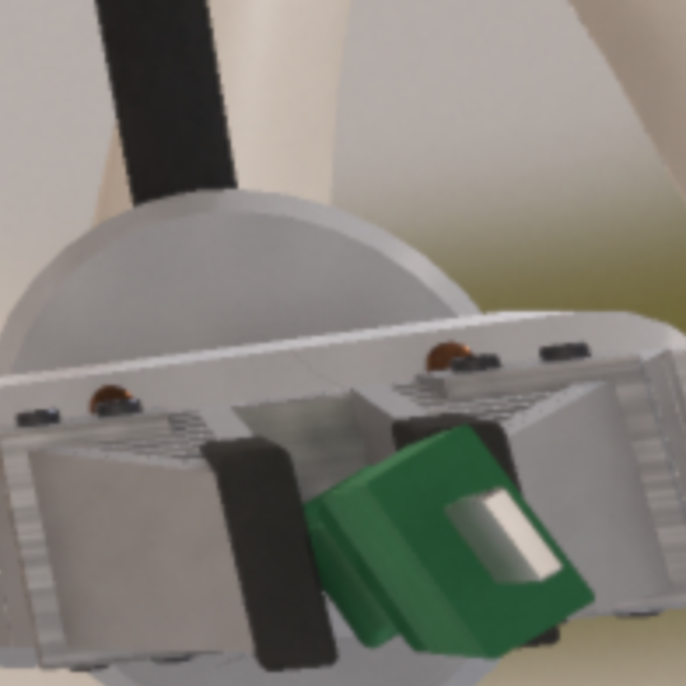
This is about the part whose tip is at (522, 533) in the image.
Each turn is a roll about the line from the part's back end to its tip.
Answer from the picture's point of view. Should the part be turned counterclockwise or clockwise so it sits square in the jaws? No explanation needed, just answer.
clockwise
